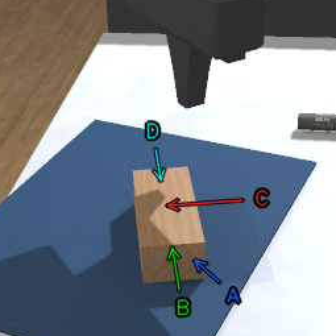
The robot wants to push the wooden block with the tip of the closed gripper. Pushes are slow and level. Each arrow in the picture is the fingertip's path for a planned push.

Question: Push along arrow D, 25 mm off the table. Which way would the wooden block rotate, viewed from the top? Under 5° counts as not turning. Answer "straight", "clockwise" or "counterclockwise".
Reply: straight
